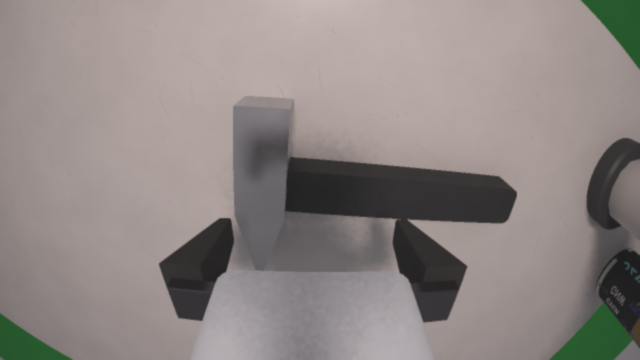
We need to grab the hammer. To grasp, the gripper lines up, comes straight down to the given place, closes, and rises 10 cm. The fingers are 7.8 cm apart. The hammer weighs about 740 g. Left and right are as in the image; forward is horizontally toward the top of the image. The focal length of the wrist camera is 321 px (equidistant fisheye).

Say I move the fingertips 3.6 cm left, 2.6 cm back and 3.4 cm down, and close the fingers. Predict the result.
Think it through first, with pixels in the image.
Open fingertips: (195, 233) and (318, 236)
Their height above the table: 3.4 cm
Way in: clear.
Between the pads: nothing. They close 0.3 cm short of it.
Answer: The fingers miss it, and close on air.

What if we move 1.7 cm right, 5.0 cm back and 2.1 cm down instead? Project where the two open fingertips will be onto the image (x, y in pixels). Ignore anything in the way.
(278, 278) and (403, 277)

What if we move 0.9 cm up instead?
(228, 241) and (398, 242)

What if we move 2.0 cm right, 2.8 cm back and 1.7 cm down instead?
(280, 254) and (415, 253)

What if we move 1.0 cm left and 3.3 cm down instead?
(228, 198) and (364, 199)
